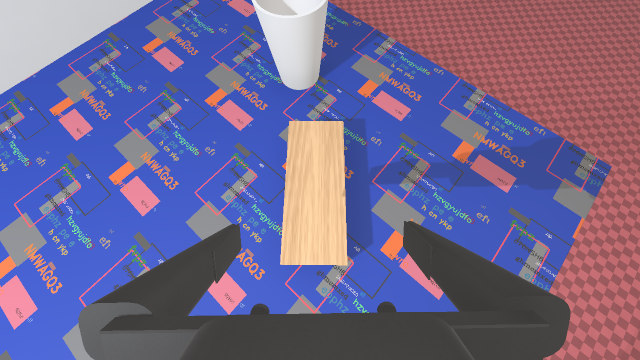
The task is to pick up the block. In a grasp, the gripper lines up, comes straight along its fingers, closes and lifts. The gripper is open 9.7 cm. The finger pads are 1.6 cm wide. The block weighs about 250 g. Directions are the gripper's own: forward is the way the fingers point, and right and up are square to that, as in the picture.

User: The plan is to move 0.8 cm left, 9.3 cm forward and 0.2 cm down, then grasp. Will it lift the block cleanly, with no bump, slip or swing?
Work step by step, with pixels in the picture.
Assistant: Open fingertips: (264, 199) and (361, 197)
Their height above the table: 5.3 cm
Way in: clear.
Between the pads: nothing. They close 0.8 cm short of it.
Answer: No.

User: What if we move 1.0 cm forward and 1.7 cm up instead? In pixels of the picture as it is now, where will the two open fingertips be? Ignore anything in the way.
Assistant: (244, 203) and (398, 200)

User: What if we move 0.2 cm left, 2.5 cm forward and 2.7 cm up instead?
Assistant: (246, 183) and (388, 180)

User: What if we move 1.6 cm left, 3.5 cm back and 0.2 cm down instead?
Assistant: (180, 272) and (395, 269)

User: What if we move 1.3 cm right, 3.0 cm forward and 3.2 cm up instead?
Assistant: (270, 175) and (409, 173)

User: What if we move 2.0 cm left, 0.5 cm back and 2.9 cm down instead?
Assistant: (207, 285) and (369, 282)

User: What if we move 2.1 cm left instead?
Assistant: (205, 237) and (367, 234)

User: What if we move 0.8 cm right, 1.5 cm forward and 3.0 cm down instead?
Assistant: (263, 267) and (405, 265)

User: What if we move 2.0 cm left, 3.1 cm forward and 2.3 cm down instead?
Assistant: (229, 248) and (359, 246)
